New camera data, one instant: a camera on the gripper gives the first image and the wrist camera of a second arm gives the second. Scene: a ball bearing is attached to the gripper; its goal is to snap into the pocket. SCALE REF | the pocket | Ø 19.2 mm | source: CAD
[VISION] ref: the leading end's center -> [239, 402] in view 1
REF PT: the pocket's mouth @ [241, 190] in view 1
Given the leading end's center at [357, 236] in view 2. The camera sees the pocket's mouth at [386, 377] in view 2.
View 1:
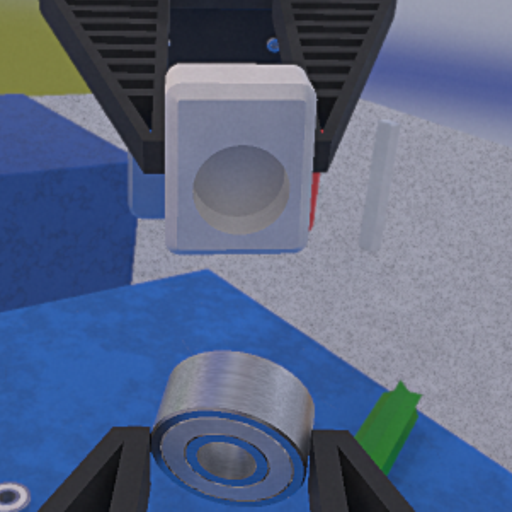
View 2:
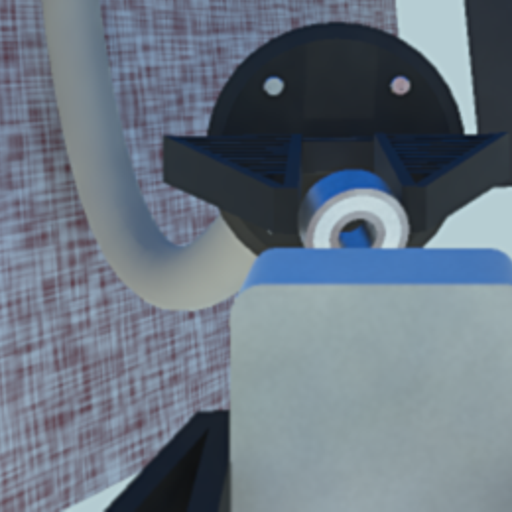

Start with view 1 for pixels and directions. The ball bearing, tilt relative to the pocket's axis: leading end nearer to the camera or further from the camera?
nearer
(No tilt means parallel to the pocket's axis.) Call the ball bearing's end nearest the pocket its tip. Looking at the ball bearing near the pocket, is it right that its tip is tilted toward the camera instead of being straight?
Yes
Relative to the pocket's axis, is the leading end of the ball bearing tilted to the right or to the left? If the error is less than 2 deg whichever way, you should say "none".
right
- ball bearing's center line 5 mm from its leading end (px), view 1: [231, 437]
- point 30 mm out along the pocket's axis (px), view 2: [385, 295]
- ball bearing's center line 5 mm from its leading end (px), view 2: [351, 223]
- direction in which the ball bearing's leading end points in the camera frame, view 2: [0.25, 0.30, -0.92]
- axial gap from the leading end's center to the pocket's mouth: 61.7 mm
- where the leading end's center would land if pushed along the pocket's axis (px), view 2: [345, 370]
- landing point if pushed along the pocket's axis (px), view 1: [217, 194]
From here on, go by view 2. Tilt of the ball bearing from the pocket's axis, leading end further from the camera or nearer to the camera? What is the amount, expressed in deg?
further, 15 deg
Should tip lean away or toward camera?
toward
